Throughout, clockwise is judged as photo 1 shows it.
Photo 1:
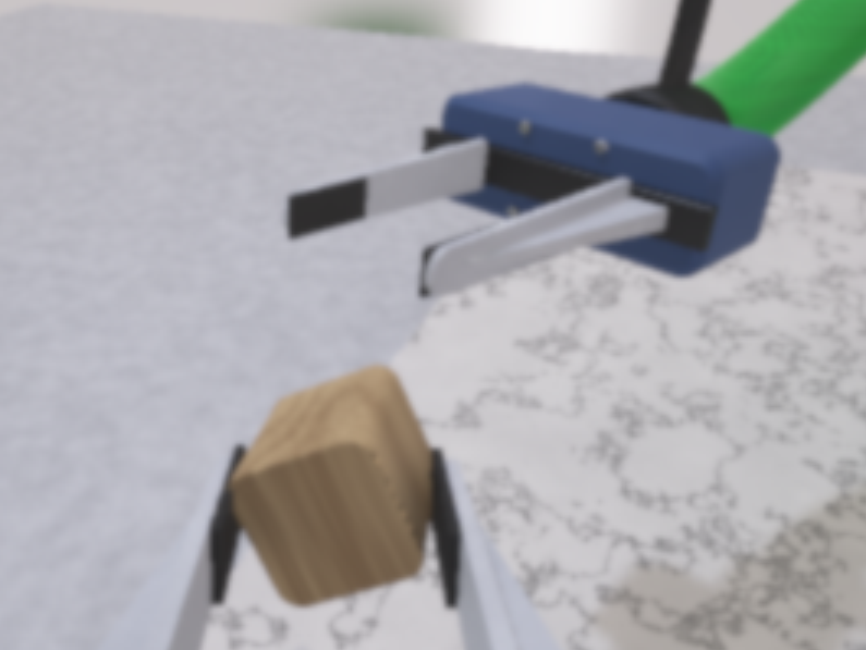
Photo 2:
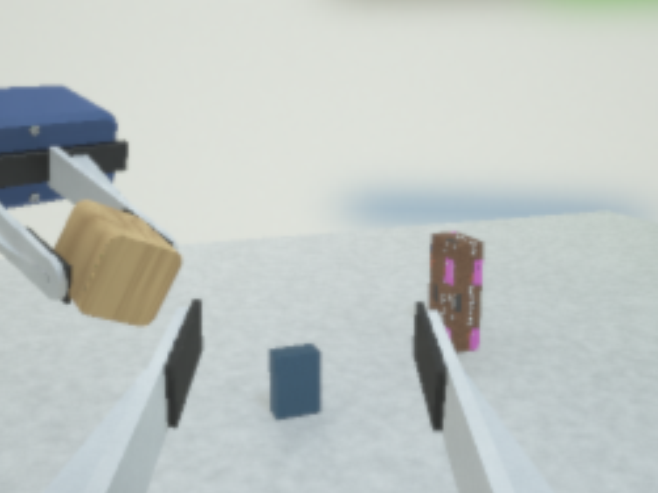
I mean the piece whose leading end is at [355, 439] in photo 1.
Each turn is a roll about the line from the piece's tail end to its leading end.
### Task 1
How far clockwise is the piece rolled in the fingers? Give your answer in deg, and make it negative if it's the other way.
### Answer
-25.4
